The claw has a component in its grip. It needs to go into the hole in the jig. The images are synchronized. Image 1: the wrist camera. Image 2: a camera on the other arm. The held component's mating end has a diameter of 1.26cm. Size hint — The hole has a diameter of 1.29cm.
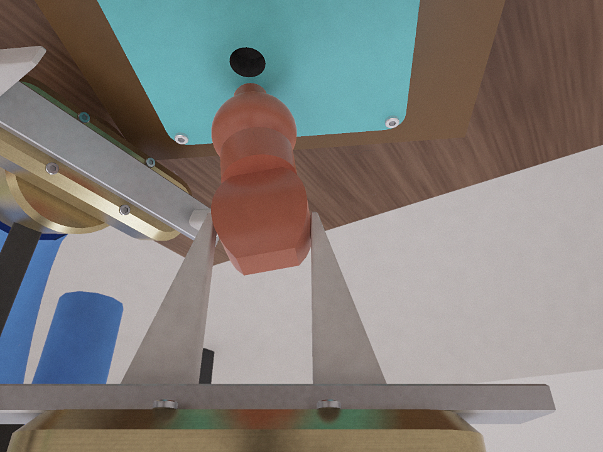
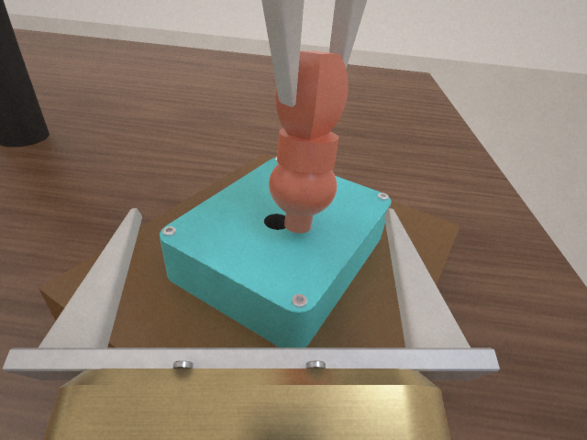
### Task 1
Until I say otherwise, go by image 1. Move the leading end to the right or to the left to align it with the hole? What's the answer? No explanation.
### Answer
left

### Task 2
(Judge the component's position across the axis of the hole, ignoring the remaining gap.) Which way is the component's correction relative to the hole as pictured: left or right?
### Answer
Left

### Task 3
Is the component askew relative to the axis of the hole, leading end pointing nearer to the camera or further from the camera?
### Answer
further

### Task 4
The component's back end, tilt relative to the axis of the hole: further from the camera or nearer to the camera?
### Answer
nearer

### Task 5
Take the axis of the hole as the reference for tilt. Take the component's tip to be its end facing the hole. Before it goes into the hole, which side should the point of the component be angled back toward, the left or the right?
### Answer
It should be angled back toward the right.

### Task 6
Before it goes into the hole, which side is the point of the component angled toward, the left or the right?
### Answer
It's angled toward the left.

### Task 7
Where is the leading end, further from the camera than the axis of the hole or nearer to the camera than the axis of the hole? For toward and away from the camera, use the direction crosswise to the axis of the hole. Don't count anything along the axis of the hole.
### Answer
further

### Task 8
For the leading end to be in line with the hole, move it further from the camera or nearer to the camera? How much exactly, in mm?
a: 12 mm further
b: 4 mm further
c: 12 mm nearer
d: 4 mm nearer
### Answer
c

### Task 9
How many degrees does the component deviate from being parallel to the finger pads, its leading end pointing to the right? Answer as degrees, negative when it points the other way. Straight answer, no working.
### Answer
-8
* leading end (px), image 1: (250, 96)
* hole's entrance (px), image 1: (247, 62)
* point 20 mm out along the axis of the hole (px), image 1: (243, 102)
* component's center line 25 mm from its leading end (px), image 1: (255, 142)
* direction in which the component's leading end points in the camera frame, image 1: [-0.14, -0.80, 0.58]
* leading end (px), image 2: (297, 226)
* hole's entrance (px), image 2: (277, 221)
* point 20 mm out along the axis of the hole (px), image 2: (279, 186)
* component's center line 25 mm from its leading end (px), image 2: (303, 176)
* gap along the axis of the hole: 4 mm
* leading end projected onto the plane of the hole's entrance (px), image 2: (297, 232)
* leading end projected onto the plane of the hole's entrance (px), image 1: (250, 89)

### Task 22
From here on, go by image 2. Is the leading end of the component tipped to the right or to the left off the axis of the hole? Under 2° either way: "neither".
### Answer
neither
